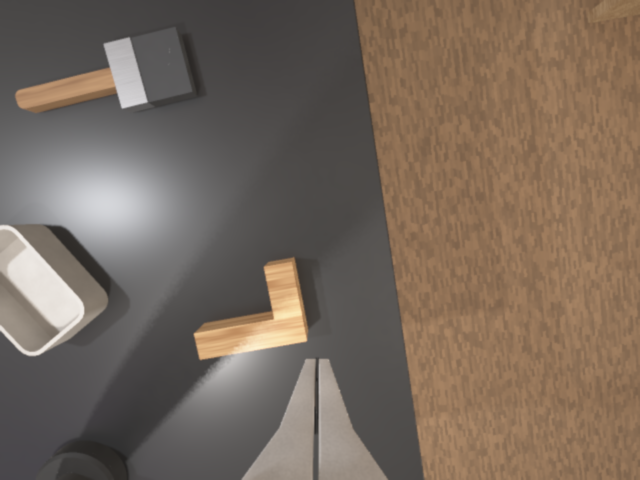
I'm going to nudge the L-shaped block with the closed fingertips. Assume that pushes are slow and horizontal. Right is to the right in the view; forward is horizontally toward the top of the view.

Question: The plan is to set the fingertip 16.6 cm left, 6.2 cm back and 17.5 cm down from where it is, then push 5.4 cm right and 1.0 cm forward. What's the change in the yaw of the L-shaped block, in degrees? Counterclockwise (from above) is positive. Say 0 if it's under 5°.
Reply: 0
